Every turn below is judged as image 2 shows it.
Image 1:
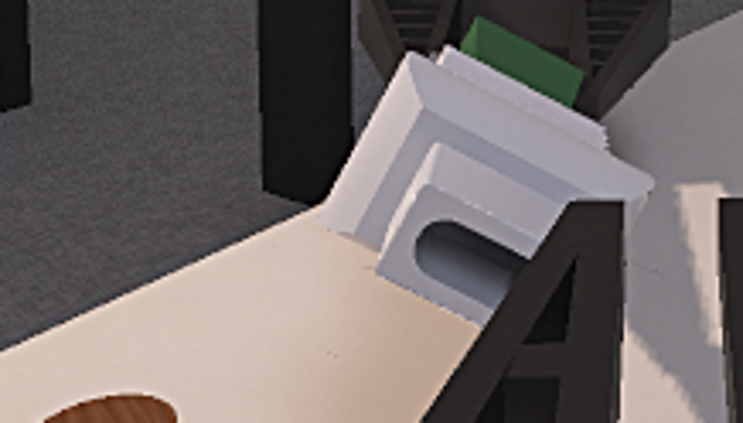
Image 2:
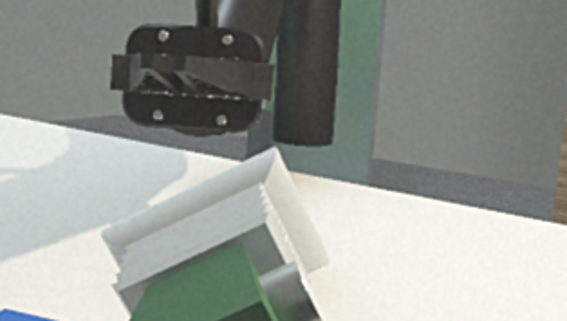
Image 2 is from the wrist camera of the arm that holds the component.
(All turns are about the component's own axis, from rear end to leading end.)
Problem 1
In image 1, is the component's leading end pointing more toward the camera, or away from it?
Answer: Toward
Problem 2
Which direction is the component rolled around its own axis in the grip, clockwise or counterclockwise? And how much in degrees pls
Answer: 26 degrees counterclockwise
